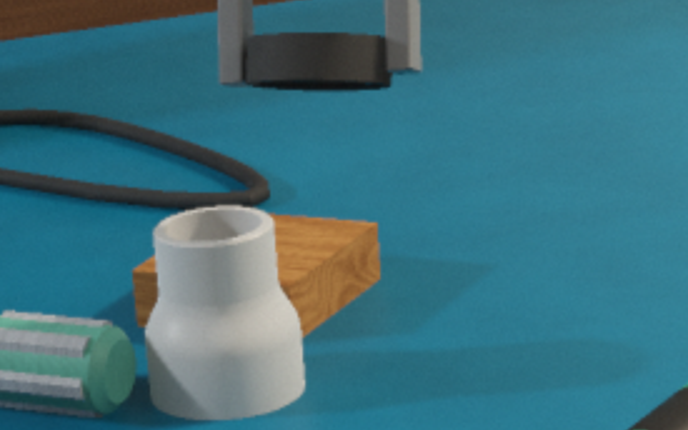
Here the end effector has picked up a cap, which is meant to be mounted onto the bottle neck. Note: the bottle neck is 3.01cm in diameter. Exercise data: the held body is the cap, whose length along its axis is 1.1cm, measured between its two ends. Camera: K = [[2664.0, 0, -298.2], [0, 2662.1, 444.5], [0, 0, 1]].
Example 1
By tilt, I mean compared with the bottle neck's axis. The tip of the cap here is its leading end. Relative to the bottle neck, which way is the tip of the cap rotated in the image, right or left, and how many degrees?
Left, 7 degrees
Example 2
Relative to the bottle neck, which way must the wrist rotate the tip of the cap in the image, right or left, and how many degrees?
Right, 7 degrees
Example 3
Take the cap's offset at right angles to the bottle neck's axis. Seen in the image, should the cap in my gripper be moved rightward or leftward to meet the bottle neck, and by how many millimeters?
Leftward, 28.3 mm
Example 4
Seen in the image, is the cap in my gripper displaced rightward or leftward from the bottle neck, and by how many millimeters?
Rightward, 28.3 mm
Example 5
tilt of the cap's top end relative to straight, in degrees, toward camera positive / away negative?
-20°
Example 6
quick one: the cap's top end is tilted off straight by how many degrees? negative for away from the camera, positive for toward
-20°
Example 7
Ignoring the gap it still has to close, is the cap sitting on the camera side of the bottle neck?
Yes
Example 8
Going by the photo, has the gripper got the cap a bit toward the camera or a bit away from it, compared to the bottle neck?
A bit toward the camera, 6.1 mm.
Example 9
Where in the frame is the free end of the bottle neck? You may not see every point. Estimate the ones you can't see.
(212, 225)
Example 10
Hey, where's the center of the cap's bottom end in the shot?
(318, 85)
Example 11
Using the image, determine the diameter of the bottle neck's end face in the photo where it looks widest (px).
116 px
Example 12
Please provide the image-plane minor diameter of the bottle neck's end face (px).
36 px
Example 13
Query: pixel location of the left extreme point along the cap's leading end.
(246, 84)
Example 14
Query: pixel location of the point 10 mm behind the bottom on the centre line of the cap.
(320, 44)
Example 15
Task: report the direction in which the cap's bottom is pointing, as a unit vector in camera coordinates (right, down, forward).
[-0.03, 1.00, 0.07]
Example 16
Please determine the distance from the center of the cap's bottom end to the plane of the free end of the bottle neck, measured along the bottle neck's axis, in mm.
35.3 mm
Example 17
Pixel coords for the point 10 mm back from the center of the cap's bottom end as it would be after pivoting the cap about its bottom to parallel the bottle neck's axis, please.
(315, 46)
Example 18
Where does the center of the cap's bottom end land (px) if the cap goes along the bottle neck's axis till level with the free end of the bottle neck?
(327, 222)
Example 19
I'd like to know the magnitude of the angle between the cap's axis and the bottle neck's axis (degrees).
21°
